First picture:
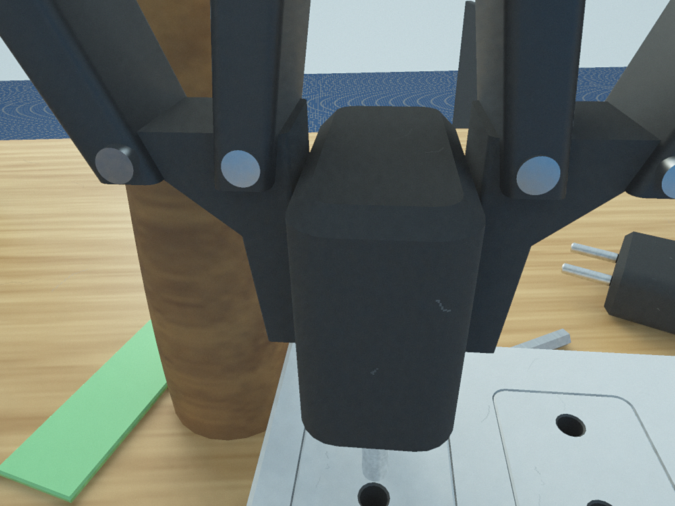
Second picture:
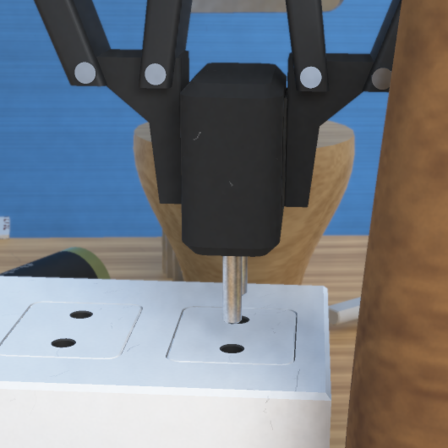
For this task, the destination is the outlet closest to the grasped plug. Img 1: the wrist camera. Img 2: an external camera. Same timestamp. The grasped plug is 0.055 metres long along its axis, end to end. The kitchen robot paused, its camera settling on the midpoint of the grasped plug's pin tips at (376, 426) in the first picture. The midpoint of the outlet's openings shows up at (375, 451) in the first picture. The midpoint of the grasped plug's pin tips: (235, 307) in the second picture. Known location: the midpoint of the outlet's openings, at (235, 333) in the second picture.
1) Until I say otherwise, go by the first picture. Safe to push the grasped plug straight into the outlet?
Yes. It's lined up and straight, so guide it straight in.
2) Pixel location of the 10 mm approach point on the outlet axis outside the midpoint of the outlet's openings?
(376, 416)
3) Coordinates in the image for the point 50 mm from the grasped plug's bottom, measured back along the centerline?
(385, 182)
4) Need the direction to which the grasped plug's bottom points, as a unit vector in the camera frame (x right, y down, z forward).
[0.01, 0.85, 0.52]
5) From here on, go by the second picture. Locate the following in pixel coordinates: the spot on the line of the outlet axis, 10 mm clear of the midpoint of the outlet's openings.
(235, 294)
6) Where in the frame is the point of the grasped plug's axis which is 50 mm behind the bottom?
(236, 97)
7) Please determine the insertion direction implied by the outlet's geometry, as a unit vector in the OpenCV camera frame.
[-0.01, 0.95, 0.32]
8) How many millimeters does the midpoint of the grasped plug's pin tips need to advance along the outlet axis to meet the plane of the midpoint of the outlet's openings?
6.9 mm
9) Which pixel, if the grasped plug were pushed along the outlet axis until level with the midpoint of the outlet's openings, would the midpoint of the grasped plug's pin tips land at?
(235, 334)
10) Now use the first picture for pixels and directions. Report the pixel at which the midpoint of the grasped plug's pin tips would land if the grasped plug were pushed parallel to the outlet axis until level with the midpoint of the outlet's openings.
(375, 449)
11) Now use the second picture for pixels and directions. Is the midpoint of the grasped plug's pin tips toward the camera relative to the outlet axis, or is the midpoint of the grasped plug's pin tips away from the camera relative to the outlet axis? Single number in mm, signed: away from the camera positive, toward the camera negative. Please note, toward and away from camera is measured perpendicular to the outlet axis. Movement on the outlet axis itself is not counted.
-0.3
